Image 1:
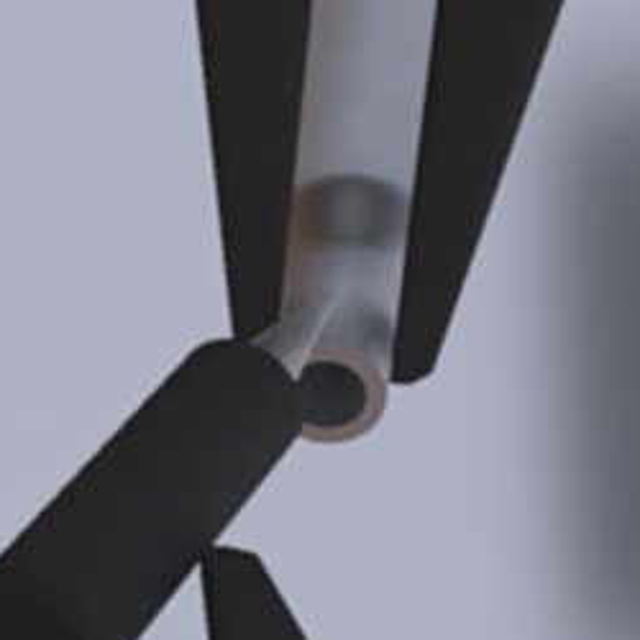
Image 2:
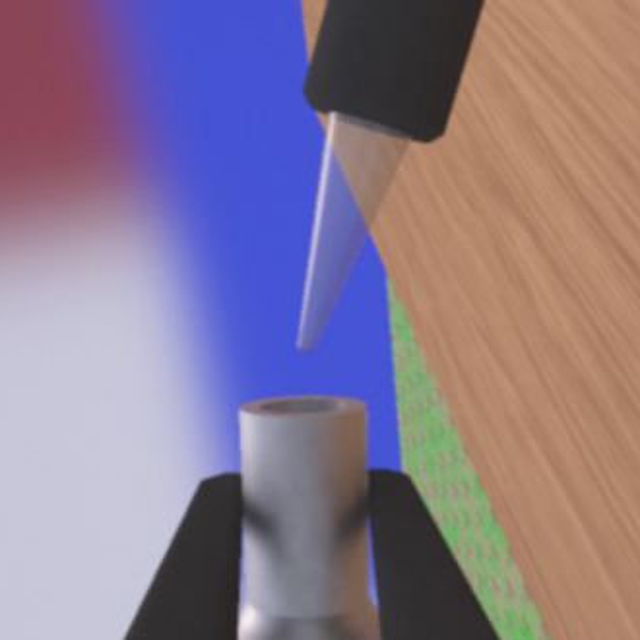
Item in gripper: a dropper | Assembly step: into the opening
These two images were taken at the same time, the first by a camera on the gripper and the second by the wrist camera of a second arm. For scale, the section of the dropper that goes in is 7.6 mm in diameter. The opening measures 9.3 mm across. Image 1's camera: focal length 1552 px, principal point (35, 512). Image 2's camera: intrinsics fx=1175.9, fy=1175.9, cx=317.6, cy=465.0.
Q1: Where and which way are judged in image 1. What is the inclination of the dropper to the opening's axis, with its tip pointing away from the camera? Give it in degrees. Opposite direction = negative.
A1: -1

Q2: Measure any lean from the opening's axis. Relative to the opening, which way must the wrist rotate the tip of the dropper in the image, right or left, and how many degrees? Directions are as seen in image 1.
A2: Left, 18 degrees

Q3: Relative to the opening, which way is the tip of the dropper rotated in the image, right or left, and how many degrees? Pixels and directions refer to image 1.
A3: Right, 18 degrees

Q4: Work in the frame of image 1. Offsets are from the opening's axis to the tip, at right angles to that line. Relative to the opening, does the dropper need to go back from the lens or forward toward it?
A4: Back from the lens, 17.9 mm.
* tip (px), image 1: (329, 295)
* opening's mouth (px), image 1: (326, 395)
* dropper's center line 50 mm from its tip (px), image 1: (92, 570)
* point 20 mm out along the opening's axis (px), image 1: (308, 500)
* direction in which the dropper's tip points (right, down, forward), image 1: [0.52, -0.55, 0.66]
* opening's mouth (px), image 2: (303, 405)
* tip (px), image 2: (305, 350)
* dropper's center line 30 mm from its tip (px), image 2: (401, 16)
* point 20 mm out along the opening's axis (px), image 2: (298, 216)
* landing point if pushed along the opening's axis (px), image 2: (307, 437)
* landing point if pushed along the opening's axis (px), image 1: (336, 257)

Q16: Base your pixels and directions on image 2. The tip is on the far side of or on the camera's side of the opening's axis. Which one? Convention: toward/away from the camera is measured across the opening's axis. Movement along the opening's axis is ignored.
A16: camera's side

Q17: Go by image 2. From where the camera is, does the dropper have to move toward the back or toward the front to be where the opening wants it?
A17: back
